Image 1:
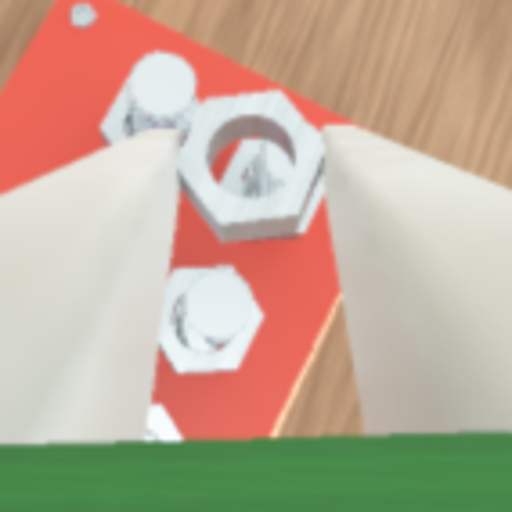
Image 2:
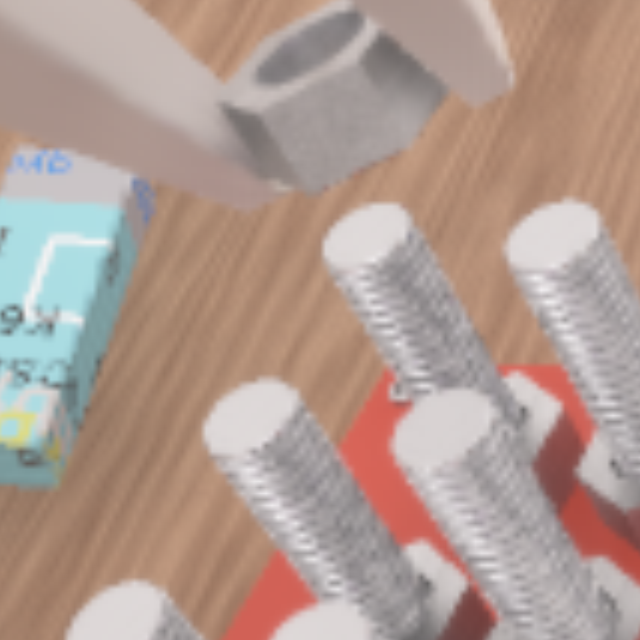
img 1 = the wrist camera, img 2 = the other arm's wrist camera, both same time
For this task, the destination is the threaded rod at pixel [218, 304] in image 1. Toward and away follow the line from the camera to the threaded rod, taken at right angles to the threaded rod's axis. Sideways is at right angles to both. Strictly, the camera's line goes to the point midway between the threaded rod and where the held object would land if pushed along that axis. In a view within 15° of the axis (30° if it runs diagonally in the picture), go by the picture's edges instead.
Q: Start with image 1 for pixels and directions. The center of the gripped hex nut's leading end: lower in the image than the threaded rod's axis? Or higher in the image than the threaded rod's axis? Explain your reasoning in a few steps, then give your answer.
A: Leading end at (251, 177), threaded rod at (218, 304)
Gap along the axis ≈ 21.4 mm
Pushed straight on, it lands at (237, 203)
Its miss has a component of 101.1 px toward the top of the picture
Scale that way ≈ 7.14 px/mm
Offset = 101.1 / 7.14 = 14.2 mm
=> higher

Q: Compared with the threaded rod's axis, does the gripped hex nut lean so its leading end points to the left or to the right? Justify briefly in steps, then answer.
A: Leading end at (251, 177)
10 mm back along its center line: (250, 151)
If it were straight, that would be at (259, 163)
The difference has a component of 8.9 px to the left
At about 8.33 px/mm, that's 8.9 / 8.33 = 1.1 mm
Its back end leans asin(1.1 / 10) = 6° that way, so its leading end points to the right
=> right

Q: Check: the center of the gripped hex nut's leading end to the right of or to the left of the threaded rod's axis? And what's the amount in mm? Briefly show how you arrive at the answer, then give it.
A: Leading end at (251, 177), threaded rod at (218, 304)
Gap along the axis ≈ 21.4 mm
Pushed straight on, it lands at (237, 203)
Its miss has a component of 17.3 px to the right
Scale that way ≈ 7.11 px/mm
Offset = 17.3 / 7.11 = 2.4 mm
=> right, 2.4 mm

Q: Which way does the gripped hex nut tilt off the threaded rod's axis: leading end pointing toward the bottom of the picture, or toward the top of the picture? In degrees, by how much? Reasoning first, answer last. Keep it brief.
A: Leading end at (251, 177)
10 mm back along its center line: (250, 151)
If it were straight, that would be at (259, 163)
The difference has a component of 12.1 px toward the top of the picture
At about 8.21 px/mm, that's 12.1 / 8.21 = 1.5 mm
Its back end leans asin(1.5 / 10) = 9° that way, so its leading end points toward the bottom of the picture
=> down, 9 degrees
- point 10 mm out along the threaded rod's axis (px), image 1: (223, 298)
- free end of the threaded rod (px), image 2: (440, 425)
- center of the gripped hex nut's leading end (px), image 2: (363, 132)
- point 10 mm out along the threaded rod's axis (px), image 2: (390, 345)
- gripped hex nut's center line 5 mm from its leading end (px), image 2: (332, 83)
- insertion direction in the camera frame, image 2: [0.33, 0.64, 0.70]
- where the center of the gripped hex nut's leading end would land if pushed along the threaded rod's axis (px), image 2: (467, 313)

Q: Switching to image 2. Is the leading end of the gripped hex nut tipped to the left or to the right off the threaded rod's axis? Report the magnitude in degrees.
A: right, 3 degrees

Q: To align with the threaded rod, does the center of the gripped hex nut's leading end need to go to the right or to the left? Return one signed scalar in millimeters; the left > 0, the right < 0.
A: +7.2

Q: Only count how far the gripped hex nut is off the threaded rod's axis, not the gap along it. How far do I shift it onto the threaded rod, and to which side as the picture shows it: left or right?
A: 7.2 mm to the left

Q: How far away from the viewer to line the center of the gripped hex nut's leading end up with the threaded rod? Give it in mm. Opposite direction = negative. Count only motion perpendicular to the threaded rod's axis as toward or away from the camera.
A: -12.5
